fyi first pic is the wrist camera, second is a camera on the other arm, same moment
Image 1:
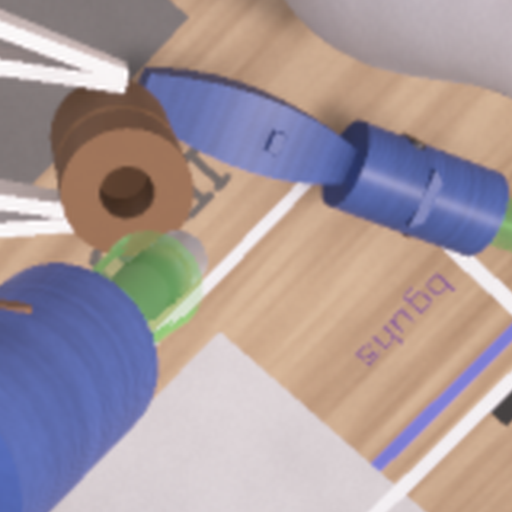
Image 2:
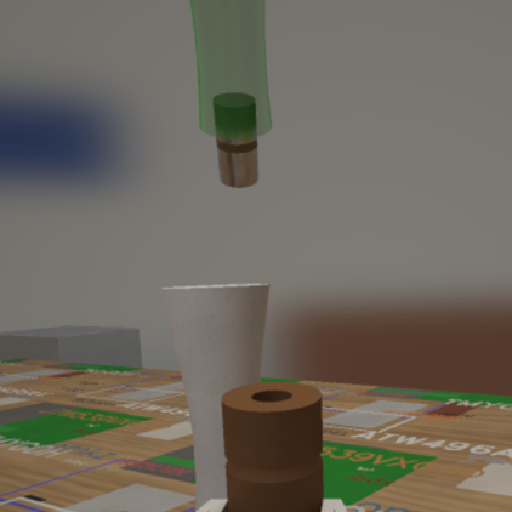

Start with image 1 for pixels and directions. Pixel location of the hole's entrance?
(126, 192)
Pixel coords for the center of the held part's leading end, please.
(180, 257)
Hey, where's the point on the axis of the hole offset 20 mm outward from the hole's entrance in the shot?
(146, 258)
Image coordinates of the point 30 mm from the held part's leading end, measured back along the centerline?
(39, 378)
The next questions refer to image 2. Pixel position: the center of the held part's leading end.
(239, 179)
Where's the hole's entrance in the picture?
(272, 395)
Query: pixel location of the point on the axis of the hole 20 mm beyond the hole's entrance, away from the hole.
(266, 245)
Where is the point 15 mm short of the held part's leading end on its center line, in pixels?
(231, 52)
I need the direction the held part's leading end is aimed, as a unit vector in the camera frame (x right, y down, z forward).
[-0.06, 0.76, 0.65]
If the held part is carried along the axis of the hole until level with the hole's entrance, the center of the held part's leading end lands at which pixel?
(249, 392)
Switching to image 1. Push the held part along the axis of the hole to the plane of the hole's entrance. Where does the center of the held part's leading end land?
(147, 164)
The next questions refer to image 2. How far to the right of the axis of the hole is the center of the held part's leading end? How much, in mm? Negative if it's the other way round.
-3.0
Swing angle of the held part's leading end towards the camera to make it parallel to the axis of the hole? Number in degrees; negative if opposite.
26
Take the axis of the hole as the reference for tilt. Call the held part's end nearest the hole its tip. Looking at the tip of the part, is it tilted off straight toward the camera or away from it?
Away
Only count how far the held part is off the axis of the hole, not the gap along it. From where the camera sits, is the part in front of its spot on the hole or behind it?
behind
